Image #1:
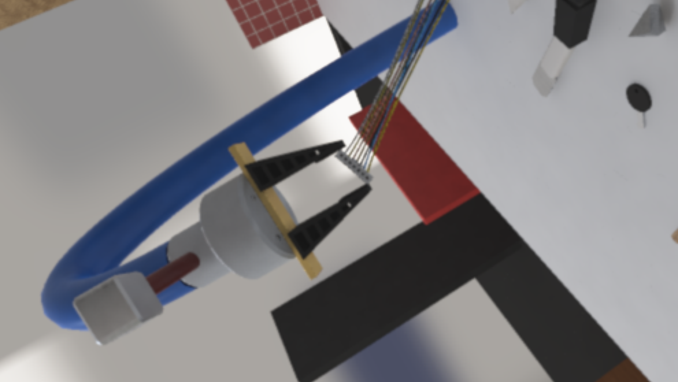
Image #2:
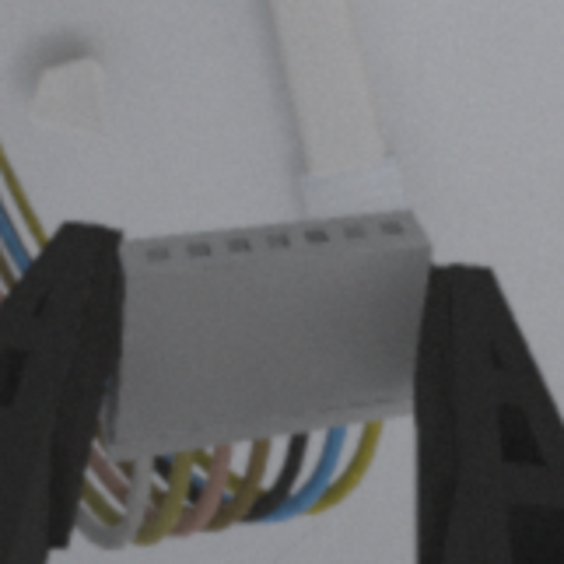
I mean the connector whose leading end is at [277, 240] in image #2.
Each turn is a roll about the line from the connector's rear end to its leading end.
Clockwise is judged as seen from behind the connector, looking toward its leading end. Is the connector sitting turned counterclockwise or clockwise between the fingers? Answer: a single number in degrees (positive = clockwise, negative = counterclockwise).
18
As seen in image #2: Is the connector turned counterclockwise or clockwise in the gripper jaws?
Counterclockwise
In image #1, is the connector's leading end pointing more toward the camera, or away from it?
Toward
